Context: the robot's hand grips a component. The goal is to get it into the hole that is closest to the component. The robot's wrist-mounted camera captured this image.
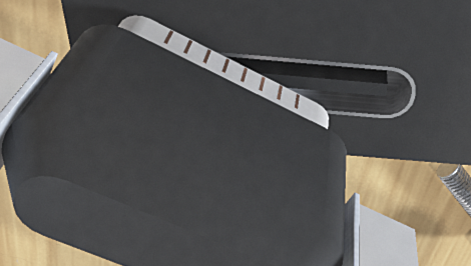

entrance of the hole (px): (299, 85)
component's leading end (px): (227, 80)
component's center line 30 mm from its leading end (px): (175, 233)
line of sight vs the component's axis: 33°
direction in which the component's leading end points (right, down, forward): [0.02, -0.59, 0.81]
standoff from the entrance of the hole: 1 mm
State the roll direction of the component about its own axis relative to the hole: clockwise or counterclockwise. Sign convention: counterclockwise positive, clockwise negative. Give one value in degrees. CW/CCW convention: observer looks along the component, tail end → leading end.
-26
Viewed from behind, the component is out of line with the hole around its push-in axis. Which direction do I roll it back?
Counterclockwise
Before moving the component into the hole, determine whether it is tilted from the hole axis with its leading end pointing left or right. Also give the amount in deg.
0°
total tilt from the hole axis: 0°
